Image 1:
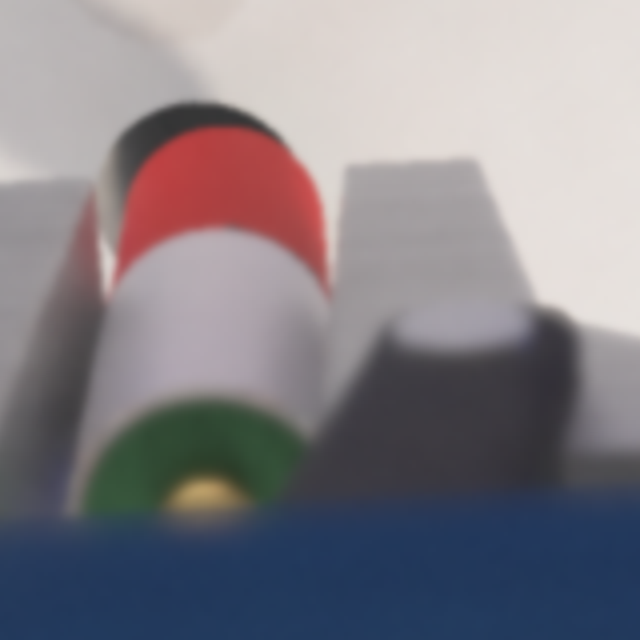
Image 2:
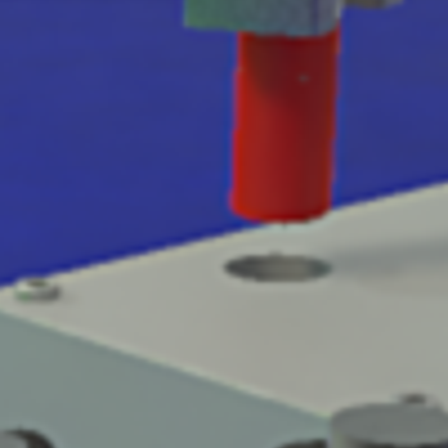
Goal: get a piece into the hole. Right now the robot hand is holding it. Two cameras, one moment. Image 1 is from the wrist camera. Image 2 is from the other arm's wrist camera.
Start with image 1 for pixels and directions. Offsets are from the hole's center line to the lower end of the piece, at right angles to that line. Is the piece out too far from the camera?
No
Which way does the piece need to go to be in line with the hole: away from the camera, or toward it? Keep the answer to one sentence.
It needs to go away from the camera.
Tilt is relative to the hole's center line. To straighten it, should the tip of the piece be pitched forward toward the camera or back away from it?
The tip should be pitched forward toward the camera.
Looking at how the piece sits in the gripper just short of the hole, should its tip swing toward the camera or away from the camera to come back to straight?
Its tip should swing 3° toward the camera.
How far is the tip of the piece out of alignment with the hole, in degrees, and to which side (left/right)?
2 degrees, left
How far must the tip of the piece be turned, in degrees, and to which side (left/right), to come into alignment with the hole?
2 degrees, right
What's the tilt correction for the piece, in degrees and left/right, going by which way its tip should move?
2° right
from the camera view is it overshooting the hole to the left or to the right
to the right
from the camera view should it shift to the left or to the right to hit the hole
to the left
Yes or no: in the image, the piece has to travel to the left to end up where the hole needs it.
Yes
